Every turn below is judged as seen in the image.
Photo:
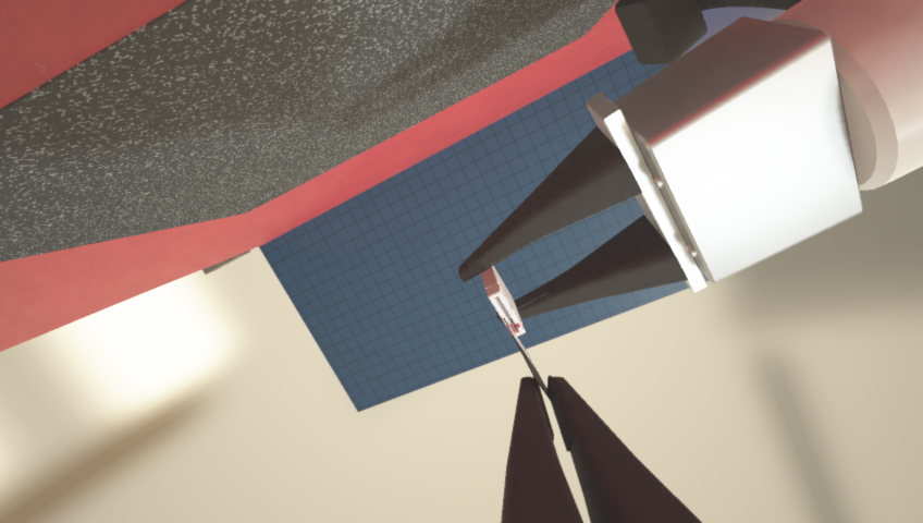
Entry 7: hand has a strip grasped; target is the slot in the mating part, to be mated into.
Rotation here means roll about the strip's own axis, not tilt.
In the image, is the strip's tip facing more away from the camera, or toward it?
Away

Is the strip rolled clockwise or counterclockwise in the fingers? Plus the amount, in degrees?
Counterclockwise, 30.1°

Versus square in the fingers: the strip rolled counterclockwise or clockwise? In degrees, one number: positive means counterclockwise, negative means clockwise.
30.1
